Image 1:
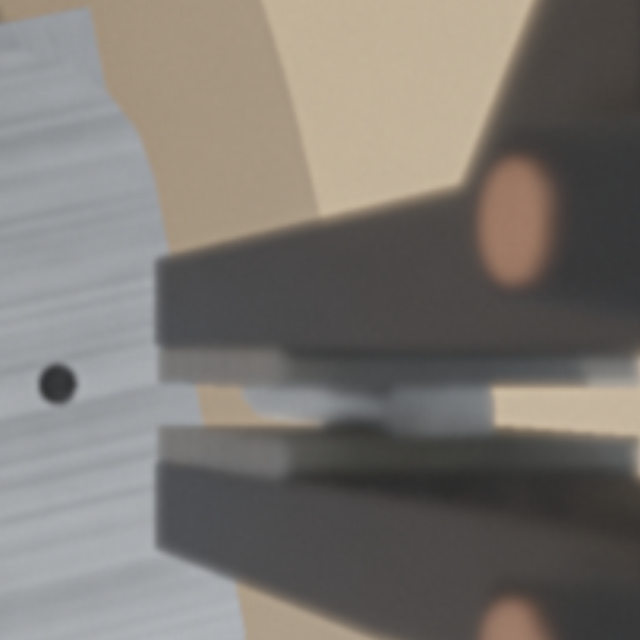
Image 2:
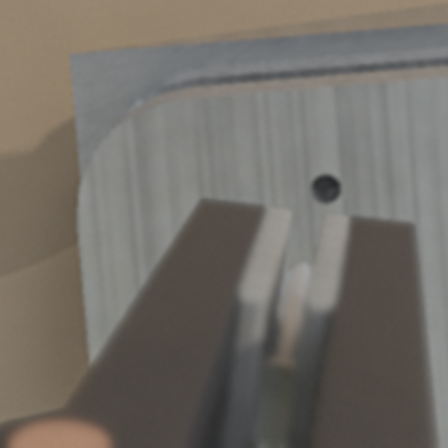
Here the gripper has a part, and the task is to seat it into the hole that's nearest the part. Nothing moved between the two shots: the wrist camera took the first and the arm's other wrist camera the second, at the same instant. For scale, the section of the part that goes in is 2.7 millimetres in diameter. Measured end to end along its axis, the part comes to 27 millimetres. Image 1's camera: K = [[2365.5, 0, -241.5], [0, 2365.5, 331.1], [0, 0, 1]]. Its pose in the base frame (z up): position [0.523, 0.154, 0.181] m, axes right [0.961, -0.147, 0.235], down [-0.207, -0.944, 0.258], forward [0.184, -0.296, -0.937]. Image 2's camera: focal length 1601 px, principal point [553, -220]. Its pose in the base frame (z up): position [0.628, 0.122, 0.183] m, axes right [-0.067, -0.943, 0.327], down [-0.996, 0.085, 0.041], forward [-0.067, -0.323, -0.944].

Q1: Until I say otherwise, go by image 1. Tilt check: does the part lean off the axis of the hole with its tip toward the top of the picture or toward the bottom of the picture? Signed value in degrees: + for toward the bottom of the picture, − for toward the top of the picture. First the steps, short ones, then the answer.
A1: Tip at [243, 393]
20 mm back along its center line: [385, 406]
If it were straight, that would be at [385, 403]
The difference has a component of 3.4 px toward the bottom of the picture
At about 18.22 px/mm, that's 3.4 / 18.22 = 0.2 mm
Its back end leans asin(0.2 / 20) = 1° that way, so its tip points toward the top of the picture
Final answer: -1
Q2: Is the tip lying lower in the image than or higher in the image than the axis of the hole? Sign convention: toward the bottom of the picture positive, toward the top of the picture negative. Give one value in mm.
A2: -0.4
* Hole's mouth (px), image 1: [57, 384]
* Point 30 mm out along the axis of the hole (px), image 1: [207, 396]
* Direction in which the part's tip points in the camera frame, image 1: [-0.19, -0.01, 0.98]
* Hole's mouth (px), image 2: [326, 189]
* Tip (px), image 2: [304, 265]
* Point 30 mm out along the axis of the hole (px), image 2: [300, 300]
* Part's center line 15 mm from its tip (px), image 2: [289, 336]
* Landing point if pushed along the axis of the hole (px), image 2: [327, 162]
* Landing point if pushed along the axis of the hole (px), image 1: [92, 382]
